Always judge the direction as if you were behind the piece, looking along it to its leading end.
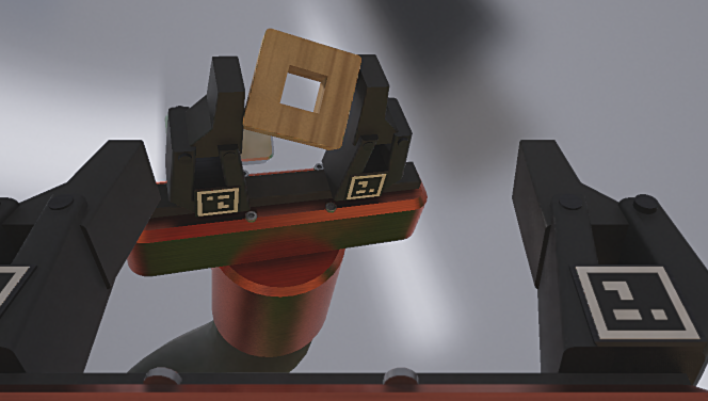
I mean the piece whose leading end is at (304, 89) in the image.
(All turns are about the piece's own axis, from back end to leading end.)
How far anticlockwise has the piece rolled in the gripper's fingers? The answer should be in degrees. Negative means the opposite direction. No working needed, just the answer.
18

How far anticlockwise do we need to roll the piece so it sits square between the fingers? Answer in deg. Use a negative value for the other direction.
-18
